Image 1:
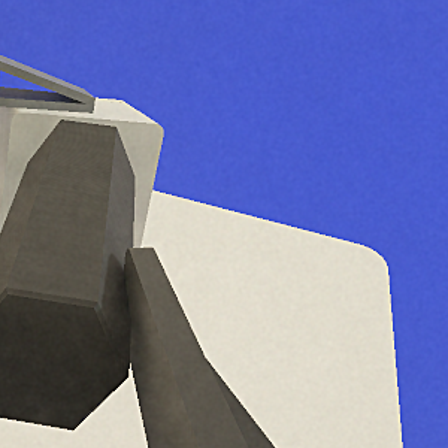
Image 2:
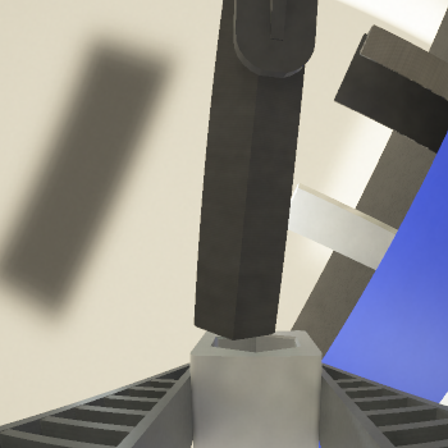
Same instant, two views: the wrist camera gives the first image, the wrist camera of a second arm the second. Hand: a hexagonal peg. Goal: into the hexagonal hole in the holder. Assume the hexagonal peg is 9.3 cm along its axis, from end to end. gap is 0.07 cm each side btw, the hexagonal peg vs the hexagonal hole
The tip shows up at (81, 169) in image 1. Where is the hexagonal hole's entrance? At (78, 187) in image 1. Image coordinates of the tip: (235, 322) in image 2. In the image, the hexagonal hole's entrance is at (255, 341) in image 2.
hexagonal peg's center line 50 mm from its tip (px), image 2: (251, 146)
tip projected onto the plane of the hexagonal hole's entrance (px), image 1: (76, 163)
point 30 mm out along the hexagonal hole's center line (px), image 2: (255, 240)
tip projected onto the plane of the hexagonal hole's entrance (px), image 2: (235, 342)
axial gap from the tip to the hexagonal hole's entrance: 6.1 mm
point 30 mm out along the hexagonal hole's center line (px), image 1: (106, 223)
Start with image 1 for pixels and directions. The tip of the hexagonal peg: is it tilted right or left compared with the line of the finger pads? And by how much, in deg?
right, 7°
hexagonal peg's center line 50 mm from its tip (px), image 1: (64, 250)
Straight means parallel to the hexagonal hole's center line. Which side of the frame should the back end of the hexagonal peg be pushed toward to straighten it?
Right
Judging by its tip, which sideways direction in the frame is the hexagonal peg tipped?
Right
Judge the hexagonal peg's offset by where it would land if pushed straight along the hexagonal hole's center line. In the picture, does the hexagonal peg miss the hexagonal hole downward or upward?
It misses upward in the picture.
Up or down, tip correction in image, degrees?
Down 4°
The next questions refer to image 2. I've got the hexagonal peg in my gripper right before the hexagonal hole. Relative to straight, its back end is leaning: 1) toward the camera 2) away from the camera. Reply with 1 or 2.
1
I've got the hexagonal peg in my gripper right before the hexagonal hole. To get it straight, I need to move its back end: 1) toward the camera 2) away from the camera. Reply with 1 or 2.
2
